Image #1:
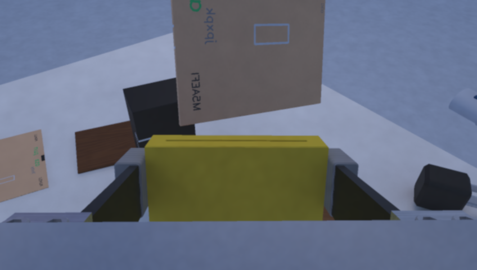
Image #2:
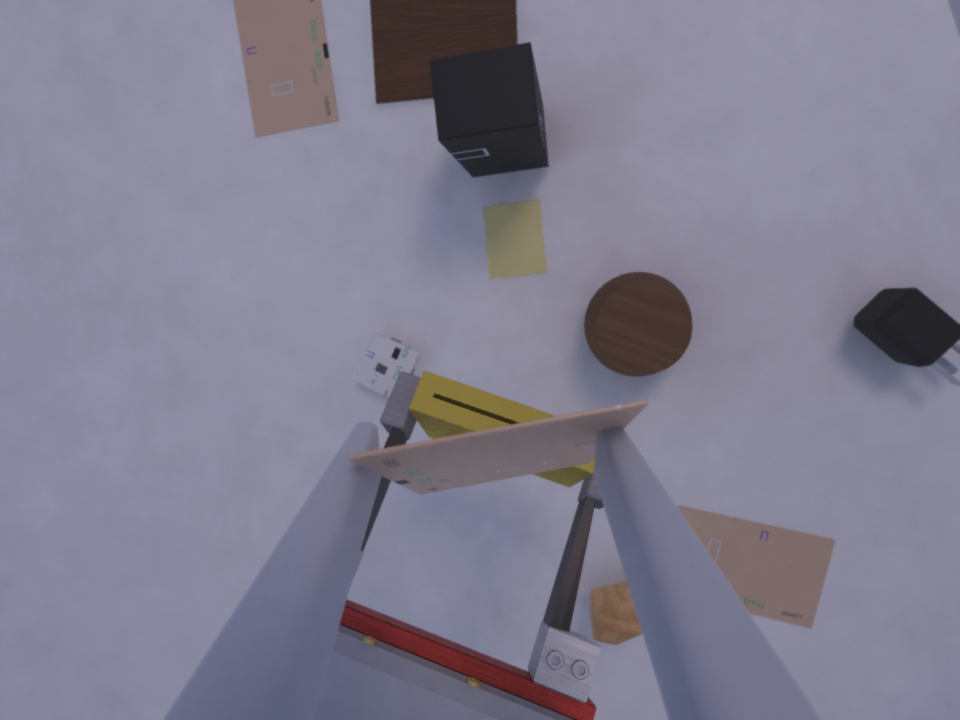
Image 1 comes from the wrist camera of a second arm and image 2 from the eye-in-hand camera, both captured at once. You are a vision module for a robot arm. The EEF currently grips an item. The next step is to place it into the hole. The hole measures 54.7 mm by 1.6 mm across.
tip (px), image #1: [258, 113]
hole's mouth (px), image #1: [237, 140]
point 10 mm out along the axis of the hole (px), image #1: [237, 115]
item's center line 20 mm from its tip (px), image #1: [257, 49]
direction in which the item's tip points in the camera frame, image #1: [0.02, 0.96, 0.28]
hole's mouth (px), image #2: [506, 420]
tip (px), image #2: [504, 477]
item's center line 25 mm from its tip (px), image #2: [503, 468]
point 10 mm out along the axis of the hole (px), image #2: [506, 415]
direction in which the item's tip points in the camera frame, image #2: [0.05, 0.29, 0.96]
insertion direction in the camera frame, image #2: [0.02, 0.28, 0.96]
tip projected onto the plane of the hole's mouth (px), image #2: [503, 481]
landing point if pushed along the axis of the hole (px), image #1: [256, 158]

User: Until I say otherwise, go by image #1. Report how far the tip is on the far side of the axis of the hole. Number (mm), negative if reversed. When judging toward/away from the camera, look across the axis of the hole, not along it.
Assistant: -19.8

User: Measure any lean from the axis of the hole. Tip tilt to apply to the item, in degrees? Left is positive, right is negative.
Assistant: +2°

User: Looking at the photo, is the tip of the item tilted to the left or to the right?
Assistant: To the right.

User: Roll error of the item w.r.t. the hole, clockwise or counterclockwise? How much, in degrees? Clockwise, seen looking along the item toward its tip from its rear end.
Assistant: 30 degrees counterclockwise

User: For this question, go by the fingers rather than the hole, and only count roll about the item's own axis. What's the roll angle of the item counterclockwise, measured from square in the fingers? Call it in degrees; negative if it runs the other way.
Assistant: 10

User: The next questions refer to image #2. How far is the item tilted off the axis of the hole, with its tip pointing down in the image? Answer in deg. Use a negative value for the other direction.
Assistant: 1

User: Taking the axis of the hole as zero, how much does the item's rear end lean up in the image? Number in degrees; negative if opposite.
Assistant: 1
